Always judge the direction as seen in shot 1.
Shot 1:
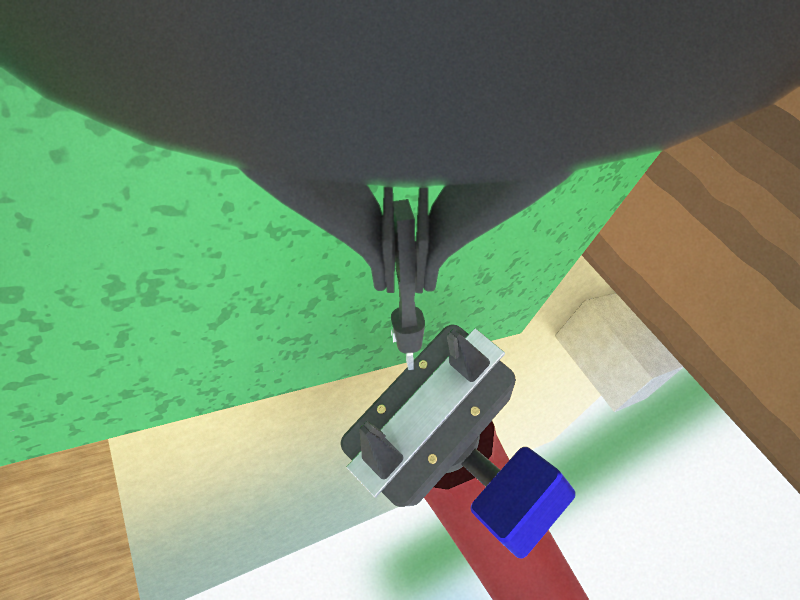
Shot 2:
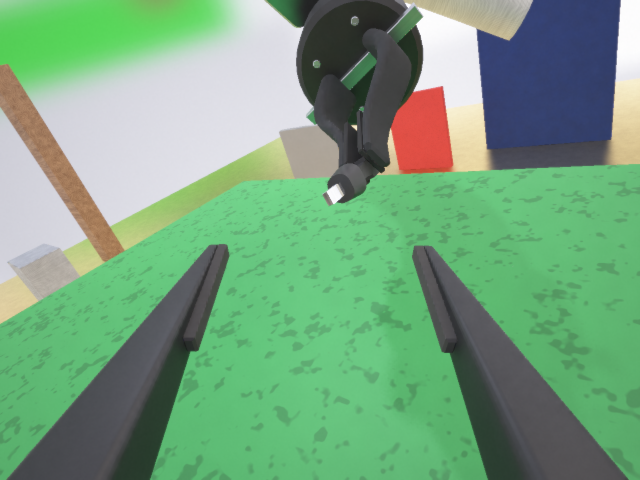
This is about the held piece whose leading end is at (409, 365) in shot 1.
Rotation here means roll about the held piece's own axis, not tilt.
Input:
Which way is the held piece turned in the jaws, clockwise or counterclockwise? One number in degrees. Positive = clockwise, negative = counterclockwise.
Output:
-11.0
